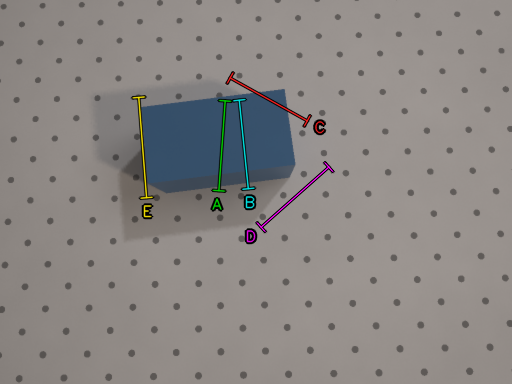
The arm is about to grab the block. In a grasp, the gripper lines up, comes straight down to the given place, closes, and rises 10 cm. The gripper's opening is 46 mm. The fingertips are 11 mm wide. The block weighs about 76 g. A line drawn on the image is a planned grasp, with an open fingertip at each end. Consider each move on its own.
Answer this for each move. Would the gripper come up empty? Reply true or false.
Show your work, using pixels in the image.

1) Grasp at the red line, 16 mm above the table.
Open fingertips: [230, 77] and [307, 120]
Way in: clear.
The fingers overlap it by 18 mm from their tips.
They meet a corner or a slope.
That's too steep for friction to hold.
Answer: true

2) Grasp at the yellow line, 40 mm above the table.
Open fingertips: [138, 97] and [146, 197]
Way in: clear.
Between the pads: nothing. They close 6 mm short of it.
Answer: true

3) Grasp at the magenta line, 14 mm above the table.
Open fingertips: [261, 227] and [328, 167]
Way in: clear.
Between the pads: nothing. They close 5 mm to the side of it.
Answer: true
